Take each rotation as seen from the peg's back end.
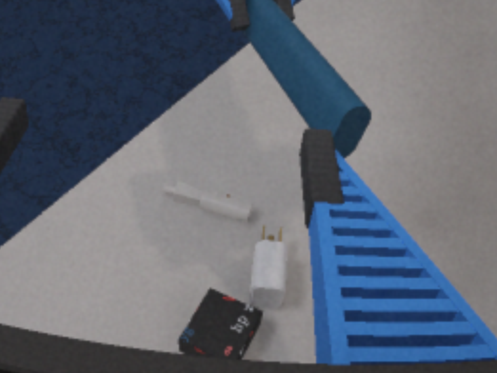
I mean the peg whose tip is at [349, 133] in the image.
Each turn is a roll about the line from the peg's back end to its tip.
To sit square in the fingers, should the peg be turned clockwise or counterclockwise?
clockwise
